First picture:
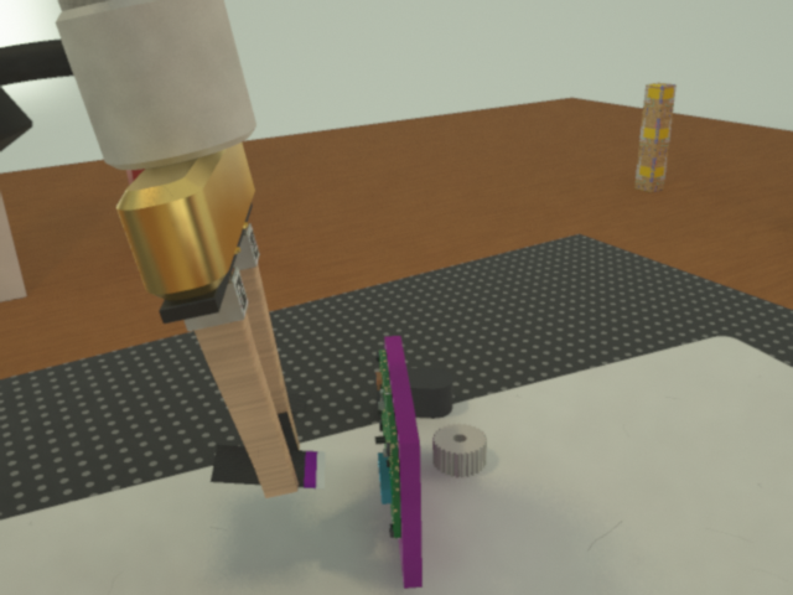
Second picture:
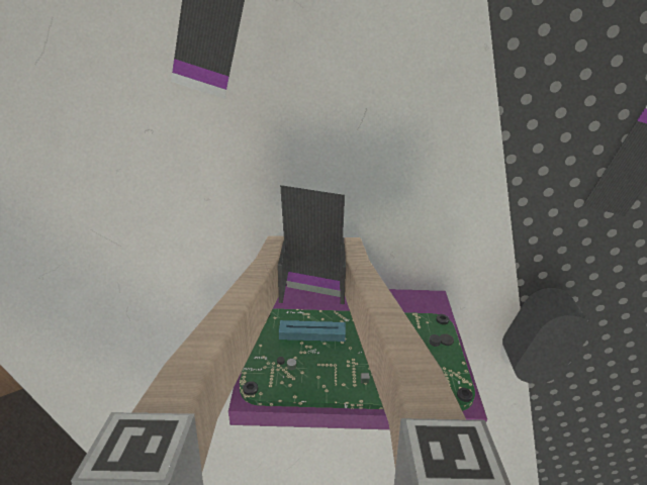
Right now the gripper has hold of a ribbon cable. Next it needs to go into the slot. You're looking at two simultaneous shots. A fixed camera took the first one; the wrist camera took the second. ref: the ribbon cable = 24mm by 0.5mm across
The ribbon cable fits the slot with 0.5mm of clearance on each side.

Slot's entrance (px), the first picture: (379, 477)
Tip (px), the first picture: (324, 470)
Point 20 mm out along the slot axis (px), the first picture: (340, 480)
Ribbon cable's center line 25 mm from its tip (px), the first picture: (274, 466)
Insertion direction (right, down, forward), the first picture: [1.00, -0.05, 0.06]
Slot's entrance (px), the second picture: (312, 326)
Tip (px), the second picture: (313, 291)
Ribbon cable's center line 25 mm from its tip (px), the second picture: (312, 250)
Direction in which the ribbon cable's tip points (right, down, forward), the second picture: [-0.01, 0.74, 0.68]
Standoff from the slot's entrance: 27.4 mm
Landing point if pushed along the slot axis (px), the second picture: (312, 336)
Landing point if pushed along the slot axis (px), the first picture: (378, 466)
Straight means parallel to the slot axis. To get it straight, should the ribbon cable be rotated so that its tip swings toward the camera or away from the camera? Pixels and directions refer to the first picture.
Toward the camera
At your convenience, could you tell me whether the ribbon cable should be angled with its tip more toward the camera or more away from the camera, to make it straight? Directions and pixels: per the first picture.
Toward
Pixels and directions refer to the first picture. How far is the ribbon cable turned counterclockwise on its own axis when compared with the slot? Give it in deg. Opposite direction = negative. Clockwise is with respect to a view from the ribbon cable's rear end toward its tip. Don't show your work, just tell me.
-13
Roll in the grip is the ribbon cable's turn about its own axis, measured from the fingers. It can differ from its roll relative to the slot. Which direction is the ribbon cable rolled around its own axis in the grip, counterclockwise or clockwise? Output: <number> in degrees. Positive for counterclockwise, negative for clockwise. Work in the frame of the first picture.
-13
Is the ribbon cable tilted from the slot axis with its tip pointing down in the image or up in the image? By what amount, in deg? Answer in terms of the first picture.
7° down
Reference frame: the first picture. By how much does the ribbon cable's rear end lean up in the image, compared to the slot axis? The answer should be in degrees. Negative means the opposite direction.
7
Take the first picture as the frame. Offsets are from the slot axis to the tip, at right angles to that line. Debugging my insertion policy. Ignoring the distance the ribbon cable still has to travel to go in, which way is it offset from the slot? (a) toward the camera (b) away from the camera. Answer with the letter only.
a
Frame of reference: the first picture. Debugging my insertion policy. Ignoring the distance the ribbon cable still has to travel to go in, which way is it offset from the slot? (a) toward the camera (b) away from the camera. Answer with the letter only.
a
